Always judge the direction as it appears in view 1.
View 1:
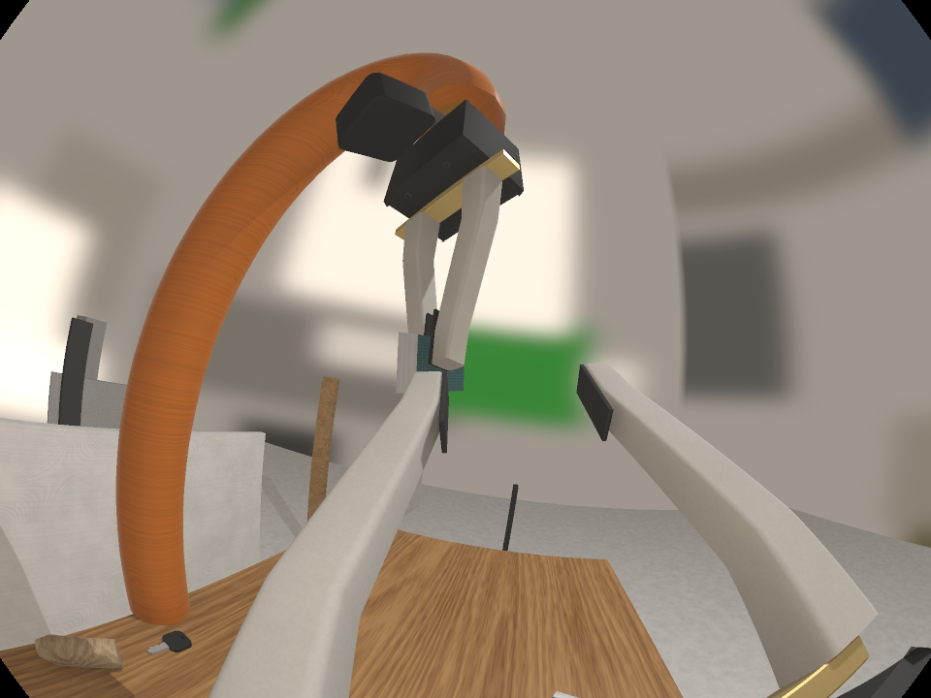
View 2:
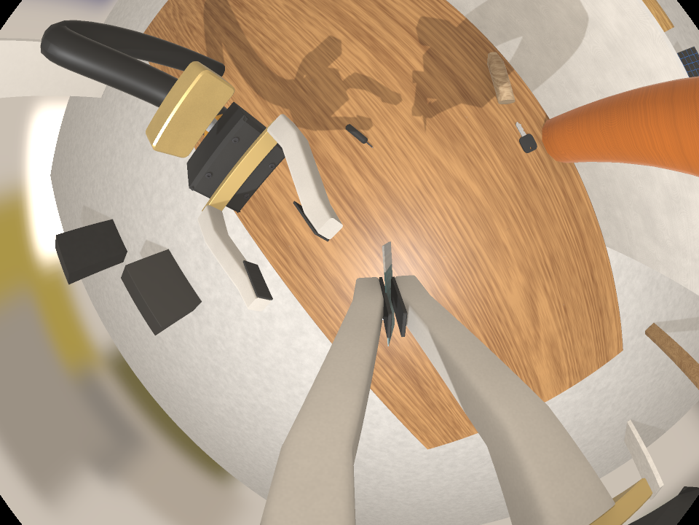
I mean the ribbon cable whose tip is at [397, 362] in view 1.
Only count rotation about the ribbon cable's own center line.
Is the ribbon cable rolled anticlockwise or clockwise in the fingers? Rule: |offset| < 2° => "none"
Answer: Clockwise

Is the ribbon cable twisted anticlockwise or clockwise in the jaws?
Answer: Clockwise
